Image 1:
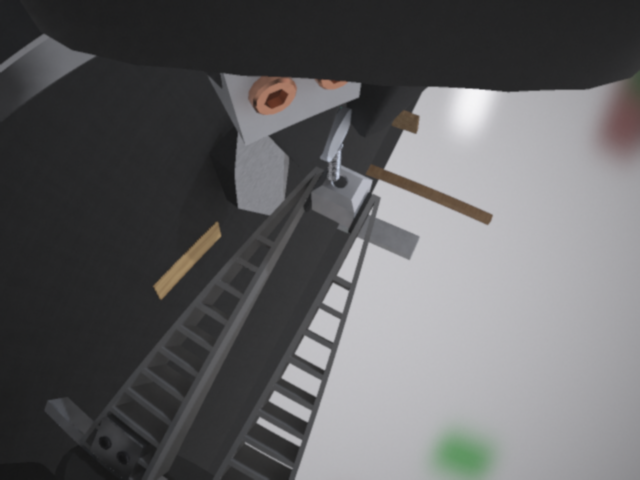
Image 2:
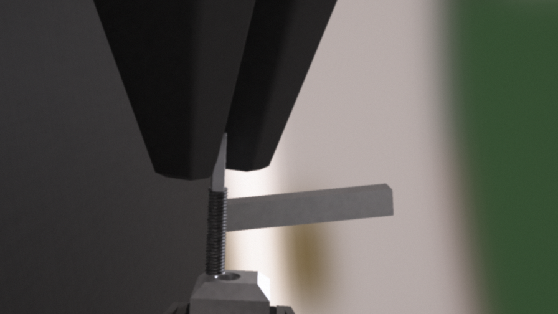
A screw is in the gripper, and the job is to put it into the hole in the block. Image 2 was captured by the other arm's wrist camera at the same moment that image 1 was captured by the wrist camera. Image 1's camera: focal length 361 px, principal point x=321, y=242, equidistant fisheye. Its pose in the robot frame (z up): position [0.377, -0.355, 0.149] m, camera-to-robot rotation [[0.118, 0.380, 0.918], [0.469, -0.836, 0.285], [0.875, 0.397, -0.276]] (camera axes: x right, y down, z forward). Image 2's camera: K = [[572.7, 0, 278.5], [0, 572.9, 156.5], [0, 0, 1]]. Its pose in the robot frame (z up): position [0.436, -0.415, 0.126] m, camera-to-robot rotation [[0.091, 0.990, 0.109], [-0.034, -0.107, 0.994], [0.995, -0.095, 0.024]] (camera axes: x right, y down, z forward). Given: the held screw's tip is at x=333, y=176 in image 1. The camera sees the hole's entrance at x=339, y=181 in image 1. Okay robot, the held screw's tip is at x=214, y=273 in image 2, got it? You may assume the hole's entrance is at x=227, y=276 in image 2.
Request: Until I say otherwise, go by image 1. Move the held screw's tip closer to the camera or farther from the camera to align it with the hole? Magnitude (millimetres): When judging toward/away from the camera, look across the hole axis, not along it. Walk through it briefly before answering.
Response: Image 1: tip at x=333, y=176, hole at x=339, y=181
Image 2: tip at x=214, y=273, hole at x=227, y=276
Let g be the gap along the axis, d the offset away from image 1's camera, and s the offset to the right in image 1
s ≈ -2.2 mm
In image 1 it looks 1.3 mm out along the axis: 0.48 g + 0.88 d + 0.02 s = 1.3
In image 2 it looks 0.5 mm out along the axis: 0.95 g + 0.29 d + 0.11 s = 0.5
Solving: g = 0.4 mm, d = 1.3 mm
Answer: closer, 1.3 mm
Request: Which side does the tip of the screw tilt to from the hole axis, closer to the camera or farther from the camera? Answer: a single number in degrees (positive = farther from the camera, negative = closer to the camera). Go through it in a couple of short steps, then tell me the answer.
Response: If it were straight, the screw would be seen about 29° from end-on
It's seen about 29° from end-on
Its rear end leans 29 - 29 = 0°
Answer: 0
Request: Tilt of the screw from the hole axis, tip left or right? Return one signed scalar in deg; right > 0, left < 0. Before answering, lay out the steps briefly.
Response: Tip at x=333, y=176
20 mm back along its center line: x=335, y=138
If it were straight, that would be at x=335, y=138
The difference has a component of 0.0 px left
At about 3.89 px/mm, that's 0.0 / 3.89 = 0.0 mm
Its rear end leans asin(0.0 / 20) = 0° that way
Answer: 0
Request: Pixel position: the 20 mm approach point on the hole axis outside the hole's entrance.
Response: x=343, y=144
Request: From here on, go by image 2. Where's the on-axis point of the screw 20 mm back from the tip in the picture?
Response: x=218, y=172
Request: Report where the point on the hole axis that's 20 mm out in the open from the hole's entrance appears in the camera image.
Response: x=231, y=175
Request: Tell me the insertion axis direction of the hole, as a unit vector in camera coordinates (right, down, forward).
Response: [-0.05, 0.99, 0.10]
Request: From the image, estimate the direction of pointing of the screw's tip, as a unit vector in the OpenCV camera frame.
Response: [-0.05, 0.99, 0.10]
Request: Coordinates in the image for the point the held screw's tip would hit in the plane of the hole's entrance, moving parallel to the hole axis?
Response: x=214, y=275
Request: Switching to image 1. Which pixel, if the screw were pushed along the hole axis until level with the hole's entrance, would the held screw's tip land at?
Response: x=333, y=176
